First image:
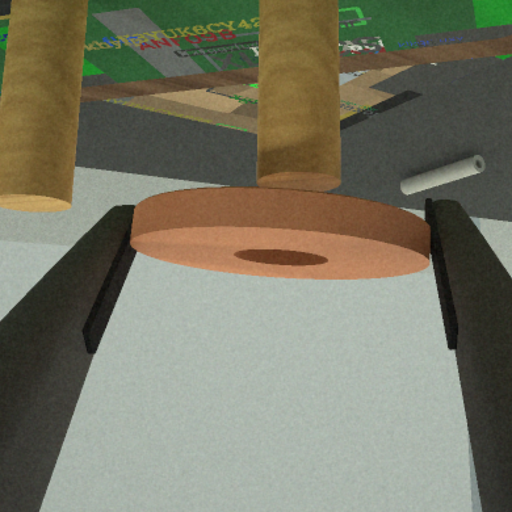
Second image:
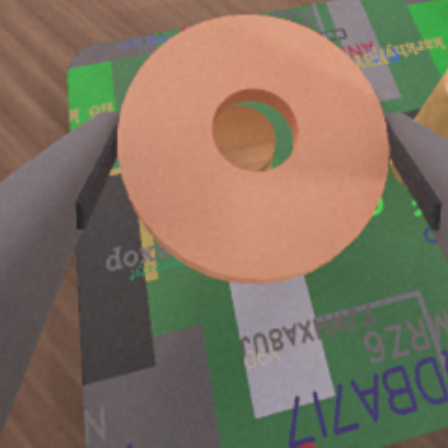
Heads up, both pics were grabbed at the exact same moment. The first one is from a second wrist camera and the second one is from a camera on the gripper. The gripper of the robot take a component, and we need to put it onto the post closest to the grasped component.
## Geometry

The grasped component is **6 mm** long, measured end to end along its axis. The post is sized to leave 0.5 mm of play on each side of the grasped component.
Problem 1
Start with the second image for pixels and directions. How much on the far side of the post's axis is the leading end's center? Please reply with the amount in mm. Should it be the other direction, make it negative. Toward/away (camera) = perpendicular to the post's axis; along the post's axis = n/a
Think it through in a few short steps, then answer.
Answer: The second image: leading end at [252, 139], post at [239, 139]
The first image: leading end at [283, 224], post at [298, 183]
Let g be the gap along the axis, d the offset away from the second image's camera, and s the offset to the right in the second image
s ≈ 2.6 mm
In the second image it looks 0.0 mm out along the axis: 0.35 g + 0.93 d - 0.03 s = 0.0
In the first image it looks 7.1 mm out along the axis: 0.97 g + 0.26 d = 7.1
Solving: g = 8.1 mm, d = -3.0 mm
Answer: -3.0
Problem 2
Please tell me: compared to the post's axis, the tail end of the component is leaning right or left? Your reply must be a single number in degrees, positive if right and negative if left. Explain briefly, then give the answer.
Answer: Leading end at [252, 139]
10 mm back along its center line: [257, 119]
If it were straight, that would be at [253, 119]
The difference has a component of 3.6 px right
At about 5.49 px/mm, that's 3.6 / 5.49 = 0.7 mm
Its tail end leans asin(0.7 / 10) = 4° that way, so its leading end points left
Answer: 4
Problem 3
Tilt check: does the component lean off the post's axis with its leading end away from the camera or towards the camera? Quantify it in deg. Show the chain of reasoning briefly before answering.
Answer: If it were straight, the component would be seen about 21° from end-on
It's seen about 21° from end-on
Its tail end leans 21 - 21 = 0°
Answer: 0°
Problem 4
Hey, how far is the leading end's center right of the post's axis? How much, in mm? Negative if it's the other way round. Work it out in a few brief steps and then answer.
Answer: Leading end at [252, 139], post at [239, 139]
Gap along the axis ≈ 8.2 mm
Pushed straight on, it lands at [251, 154]
Its miss has a component of 12.5 px right
Scale that way ≈ 4.76 px/mm
Offset = 12.5 / 4.76 = 2.6 mm
Answer: 2.6
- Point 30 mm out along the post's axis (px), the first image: [298, 352]
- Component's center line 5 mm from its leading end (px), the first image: [281, 252]
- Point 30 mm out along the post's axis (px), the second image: [241, 73]
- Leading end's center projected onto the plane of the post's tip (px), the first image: [283, 178]
